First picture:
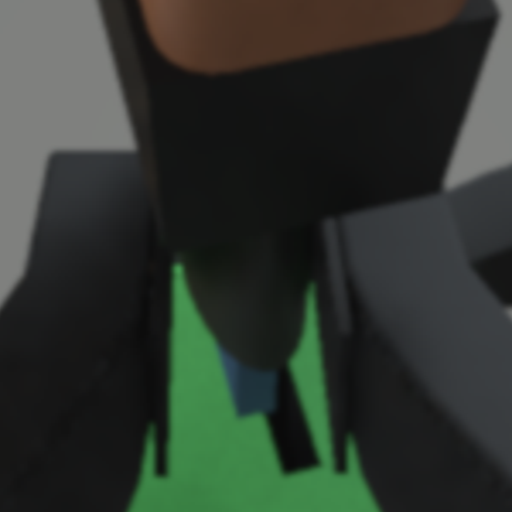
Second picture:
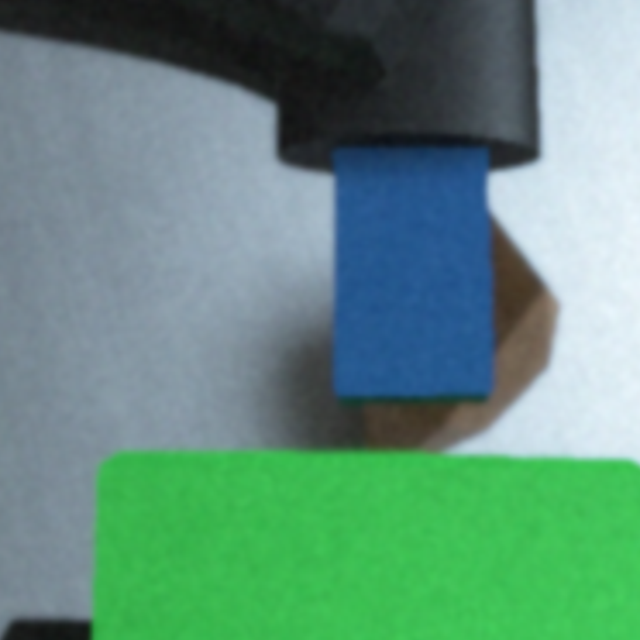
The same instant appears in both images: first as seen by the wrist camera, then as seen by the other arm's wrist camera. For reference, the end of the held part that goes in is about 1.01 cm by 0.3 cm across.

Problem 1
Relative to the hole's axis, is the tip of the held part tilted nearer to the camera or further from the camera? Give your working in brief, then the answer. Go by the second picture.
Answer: Tip at (413, 399)
20 mm back along its center line: (408, 111)
If it were straight, that would be at (417, 114)
The difference has a component of 3.4 px nearer to the camera
At about 5.99 px/mm, that's 3.4 / 5.99 = 0.6 mm
Its back end leans asin(0.6 / 20) = 2° that way, so its tip points further from the camera
So: further
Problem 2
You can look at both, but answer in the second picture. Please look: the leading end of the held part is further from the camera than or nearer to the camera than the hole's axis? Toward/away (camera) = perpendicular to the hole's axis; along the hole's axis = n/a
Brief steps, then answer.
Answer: The second picture: tip at (413, 399), hole at (361, 472)
The first picture: tip at (239, 362), hole at (285, 415)
Let g be the gap along the axis, d the offset away from the second picture's camera, and s the offset to the right in the second picture
s ≈ 3.2 mm
In the second picture it looks 4.7 mm out along the axis: 0.98 g - 0.2 d = 4.7
In the first picture it looks -3.7 mm across the axis (right is positive): -0.97 d - 0.25 s = -3.7
Solving: g = 5.4 mm, d = 3.0 mm
So: further
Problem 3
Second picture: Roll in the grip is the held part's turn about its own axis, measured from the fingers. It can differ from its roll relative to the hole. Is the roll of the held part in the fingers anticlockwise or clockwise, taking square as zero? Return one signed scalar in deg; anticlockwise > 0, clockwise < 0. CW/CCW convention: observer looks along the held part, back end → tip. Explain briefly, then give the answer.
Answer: Across its tip, its midline runs from (338, 400) to (488, 399)
Square in the fingers, that would run from (341, 404) to (487, 395)
So it's rolled about 14° anticlockwise
So: 14
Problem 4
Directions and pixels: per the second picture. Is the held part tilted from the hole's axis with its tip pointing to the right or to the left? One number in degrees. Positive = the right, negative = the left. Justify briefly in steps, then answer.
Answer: Tip at (413, 399)
20 mm back along its center line: (408, 111)
If it were straight, that would be at (417, 114)
The difference has a component of 8.5 px to the left
At about 15.0 px/mm, that's 8.5 / 15.0 = 0.6 mm
Its back end leans asin(0.6 / 20) = 2° that way, so its tip points to the right
So: 2
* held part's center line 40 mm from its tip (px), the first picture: (244, 75)
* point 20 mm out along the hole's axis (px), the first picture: (284, 301)
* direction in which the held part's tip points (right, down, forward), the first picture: [-0.06, 0.49, 0.87]
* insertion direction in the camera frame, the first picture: [-0.03, 0.51, 0.86]
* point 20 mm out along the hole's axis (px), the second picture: (367, 170)
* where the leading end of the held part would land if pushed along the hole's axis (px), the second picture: (412, 482)
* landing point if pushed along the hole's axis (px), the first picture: (240, 390)
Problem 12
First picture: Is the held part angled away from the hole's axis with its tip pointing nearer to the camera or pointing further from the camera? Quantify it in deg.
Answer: further, 1 degree
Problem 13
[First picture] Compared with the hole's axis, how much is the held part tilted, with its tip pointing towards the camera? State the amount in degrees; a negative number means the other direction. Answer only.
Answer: -1
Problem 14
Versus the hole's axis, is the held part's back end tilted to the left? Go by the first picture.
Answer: no
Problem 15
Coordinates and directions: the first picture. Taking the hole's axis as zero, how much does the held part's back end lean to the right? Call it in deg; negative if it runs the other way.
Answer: 2
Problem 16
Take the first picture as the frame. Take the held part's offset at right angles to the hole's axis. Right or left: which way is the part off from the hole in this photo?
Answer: It's off to the left.
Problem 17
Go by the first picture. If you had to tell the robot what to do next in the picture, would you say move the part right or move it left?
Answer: I'd say move it right.
